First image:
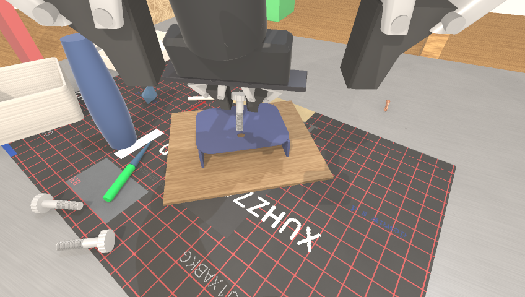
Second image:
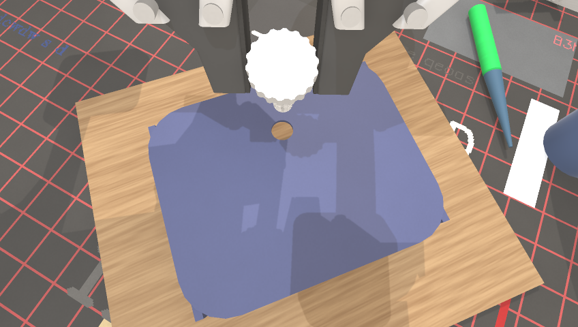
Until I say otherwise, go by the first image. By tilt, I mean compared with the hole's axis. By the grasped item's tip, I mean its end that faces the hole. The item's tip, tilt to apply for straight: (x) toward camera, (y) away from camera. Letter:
y

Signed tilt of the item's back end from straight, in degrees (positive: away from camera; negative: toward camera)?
+16°

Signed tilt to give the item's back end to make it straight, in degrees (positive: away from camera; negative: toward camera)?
-16°

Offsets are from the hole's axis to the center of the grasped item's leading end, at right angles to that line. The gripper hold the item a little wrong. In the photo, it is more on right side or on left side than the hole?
Left side

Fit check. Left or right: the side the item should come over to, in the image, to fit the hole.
Right

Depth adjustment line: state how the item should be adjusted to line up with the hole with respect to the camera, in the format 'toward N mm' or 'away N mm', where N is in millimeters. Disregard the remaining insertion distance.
away 6.1 mm

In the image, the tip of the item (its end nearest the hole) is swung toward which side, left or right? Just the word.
left
